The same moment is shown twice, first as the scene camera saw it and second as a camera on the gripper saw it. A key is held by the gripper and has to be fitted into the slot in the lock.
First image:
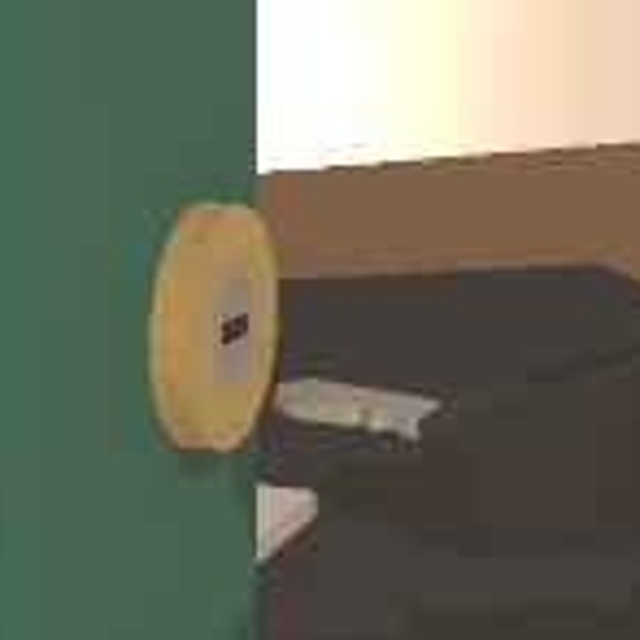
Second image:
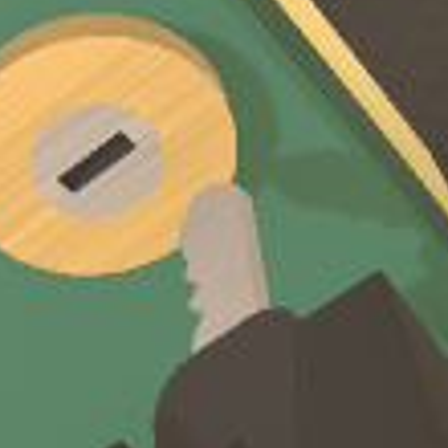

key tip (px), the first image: (279, 394)
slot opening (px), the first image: (234, 329)
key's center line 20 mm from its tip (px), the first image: (416, 418)
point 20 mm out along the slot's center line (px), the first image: (381, 345)
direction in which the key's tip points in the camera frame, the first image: [-0.92, -0.22, 0.32]
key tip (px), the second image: (210, 194)
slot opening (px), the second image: (96, 162)
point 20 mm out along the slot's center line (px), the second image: (114, 277)
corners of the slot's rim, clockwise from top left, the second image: (55, 178), (121, 129), (137, 146), (72, 194)
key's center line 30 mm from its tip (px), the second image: (239, 405)
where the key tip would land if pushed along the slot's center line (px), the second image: (205, 177)
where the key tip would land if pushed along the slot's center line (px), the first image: (255, 391)

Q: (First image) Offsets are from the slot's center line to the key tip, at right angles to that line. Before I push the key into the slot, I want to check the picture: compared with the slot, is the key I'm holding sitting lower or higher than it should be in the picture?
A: lower

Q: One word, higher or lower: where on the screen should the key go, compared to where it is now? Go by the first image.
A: higher

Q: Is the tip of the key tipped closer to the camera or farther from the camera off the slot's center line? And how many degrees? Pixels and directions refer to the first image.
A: farther, 6°

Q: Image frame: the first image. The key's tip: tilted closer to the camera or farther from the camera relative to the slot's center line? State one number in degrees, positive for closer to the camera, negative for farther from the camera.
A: -6

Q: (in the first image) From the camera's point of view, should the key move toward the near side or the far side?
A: Toward the near side.

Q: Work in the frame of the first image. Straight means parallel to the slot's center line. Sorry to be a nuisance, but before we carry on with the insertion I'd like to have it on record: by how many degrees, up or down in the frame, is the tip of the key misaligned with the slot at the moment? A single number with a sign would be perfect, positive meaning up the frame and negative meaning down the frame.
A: +3°

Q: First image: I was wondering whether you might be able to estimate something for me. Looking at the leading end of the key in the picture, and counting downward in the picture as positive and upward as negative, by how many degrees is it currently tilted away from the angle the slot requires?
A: -3°

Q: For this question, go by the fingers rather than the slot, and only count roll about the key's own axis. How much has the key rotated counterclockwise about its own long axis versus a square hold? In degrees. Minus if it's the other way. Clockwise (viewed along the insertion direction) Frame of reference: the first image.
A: +6
